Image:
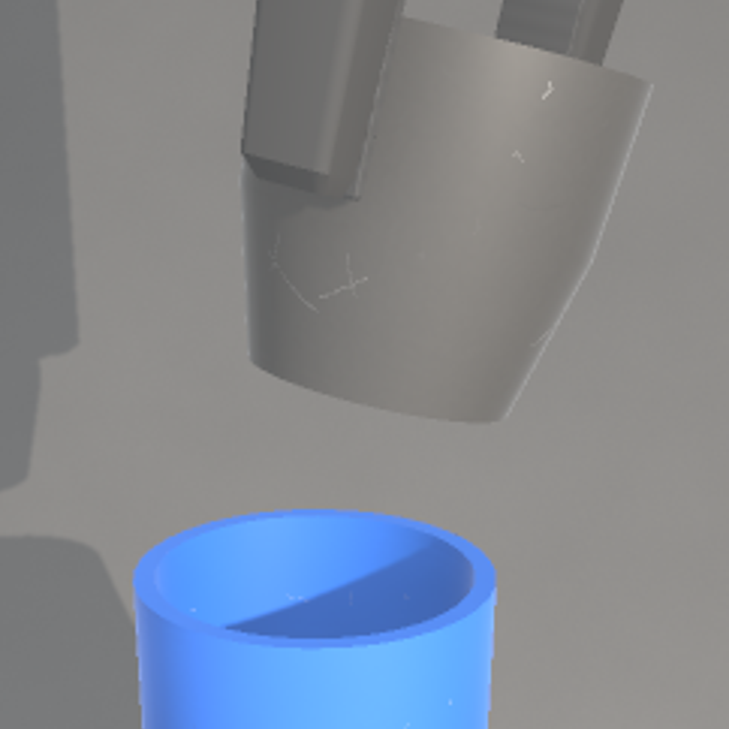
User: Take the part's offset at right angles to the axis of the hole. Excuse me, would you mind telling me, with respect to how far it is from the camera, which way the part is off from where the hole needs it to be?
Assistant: Too near the camera
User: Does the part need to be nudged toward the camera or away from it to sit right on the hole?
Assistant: Away from it
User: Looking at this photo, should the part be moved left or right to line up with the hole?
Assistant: It should be moved left.
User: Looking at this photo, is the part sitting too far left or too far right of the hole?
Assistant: It's sitting too far right.
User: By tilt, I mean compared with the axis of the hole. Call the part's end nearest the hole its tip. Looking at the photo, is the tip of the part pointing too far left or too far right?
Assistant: It's pointing too far left.
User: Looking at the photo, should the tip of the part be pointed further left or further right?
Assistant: It should be pointed further right.
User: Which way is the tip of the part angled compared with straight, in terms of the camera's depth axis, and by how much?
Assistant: Toward the camera, 6°
